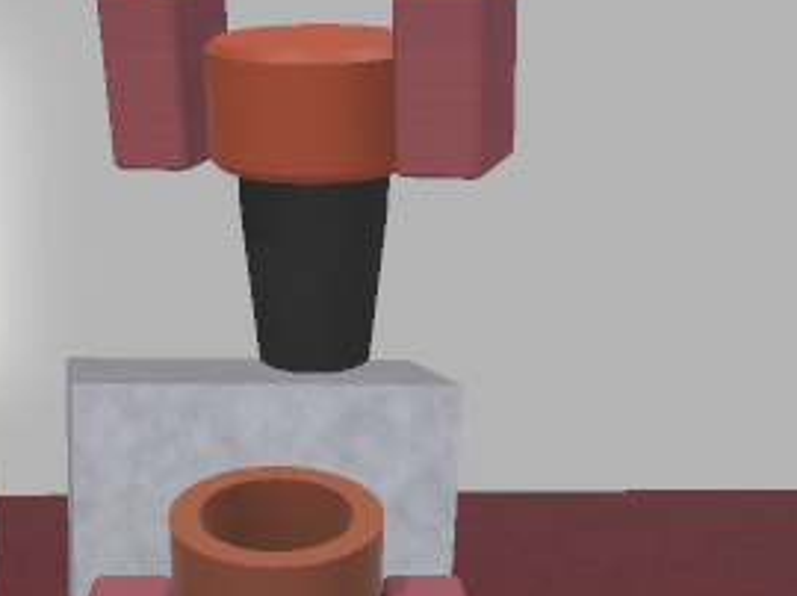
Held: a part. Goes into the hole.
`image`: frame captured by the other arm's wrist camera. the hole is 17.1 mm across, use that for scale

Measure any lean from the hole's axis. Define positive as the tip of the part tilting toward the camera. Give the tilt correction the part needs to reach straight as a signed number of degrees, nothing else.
-3
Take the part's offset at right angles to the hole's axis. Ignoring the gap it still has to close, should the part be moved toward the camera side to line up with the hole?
Yes
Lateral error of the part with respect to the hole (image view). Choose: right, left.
Right
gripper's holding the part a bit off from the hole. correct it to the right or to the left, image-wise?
to the left
